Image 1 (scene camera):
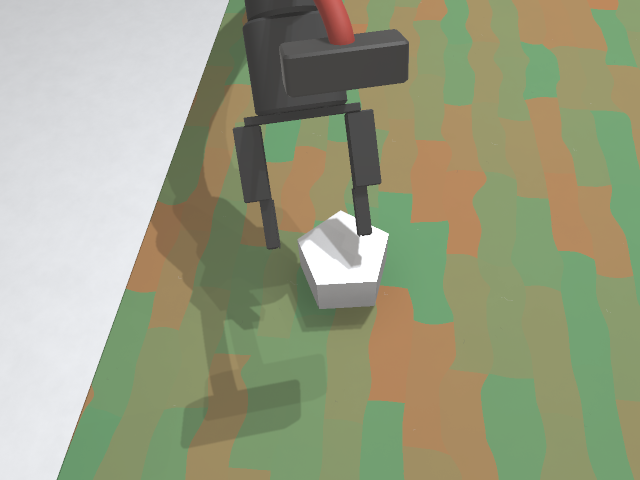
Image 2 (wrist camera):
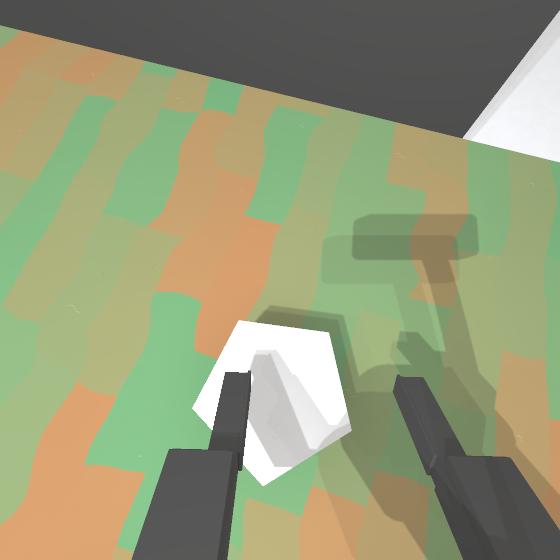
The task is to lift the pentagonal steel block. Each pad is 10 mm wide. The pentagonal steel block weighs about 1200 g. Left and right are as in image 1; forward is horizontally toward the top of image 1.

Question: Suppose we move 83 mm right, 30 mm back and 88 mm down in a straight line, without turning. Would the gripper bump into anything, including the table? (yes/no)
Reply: yes
